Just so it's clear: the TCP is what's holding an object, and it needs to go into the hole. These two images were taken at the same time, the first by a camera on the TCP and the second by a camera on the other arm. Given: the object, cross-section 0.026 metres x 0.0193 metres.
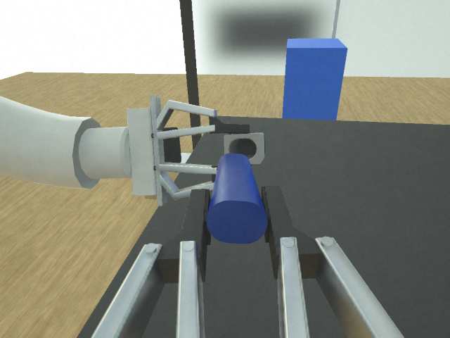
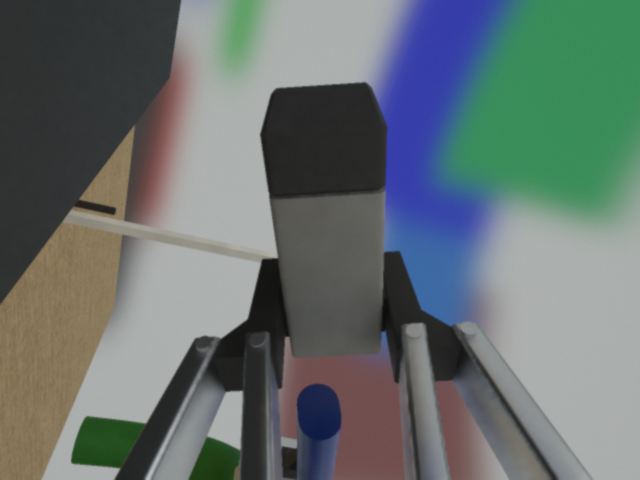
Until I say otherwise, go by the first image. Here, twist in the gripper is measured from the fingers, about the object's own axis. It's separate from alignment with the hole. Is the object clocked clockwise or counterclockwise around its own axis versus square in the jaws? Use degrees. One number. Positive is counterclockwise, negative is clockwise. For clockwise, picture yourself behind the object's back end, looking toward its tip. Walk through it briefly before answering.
Across its tip, its midline runs from [218, 164] to [250, 166]
Square in the fingers, that would run from [218, 165] to [250, 164]
So it's rolled about 6° clockwise
Final answer: -6

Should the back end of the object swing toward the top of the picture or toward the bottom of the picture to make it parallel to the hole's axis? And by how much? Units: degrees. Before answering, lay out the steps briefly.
Tip at [234, 165]
50 mm back along its center line: [235, 180]
If it were straight, that would be at [223, 173]
The difference has a component of 6.5 px toward the bottom of the picture
At about 1.51 px/mm, that's 6.5 / 1.51 = 4.3 mm
Its back end leans asin(4.3 / 50) = 5° that way, so its tip points toward the top of the picture
Final answer: 5° up

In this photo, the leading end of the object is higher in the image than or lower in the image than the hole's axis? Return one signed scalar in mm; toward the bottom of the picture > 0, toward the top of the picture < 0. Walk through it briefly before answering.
Tip at [234, 165], hole at [242, 149]
Gap along the axis ≈ 57.5 mm
Pushed straight in, it lands at [242, 158]
Its miss has a component of 9.2 px toward the bottom of the picture
Scale that way ≈ 1.0 px/mm
Offset = 9.2 / 1.0 = 9.2 mm
Final answer: 9.2

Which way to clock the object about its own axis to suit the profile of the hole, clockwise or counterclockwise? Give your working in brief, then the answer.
Across its tip, its midline runs from [218, 164] to [250, 166]
Matched to the hole, that would run from [218, 165] to [250, 164]
So it's rolled about 6° clockwise
Final answer: counterclockwise

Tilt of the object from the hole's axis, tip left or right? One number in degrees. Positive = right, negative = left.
-9

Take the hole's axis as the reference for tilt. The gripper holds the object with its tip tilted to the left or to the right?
The tip is tilted to the left.
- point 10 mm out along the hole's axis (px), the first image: [241, 149]
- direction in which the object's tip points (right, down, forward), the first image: [0.02, -0.21, 0.98]
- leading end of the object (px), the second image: [318, 410]
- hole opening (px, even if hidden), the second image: [334, 316]
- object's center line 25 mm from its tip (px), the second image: [317, 434]
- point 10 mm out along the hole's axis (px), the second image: [335, 335]
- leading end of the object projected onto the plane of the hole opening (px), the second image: [309, 318]
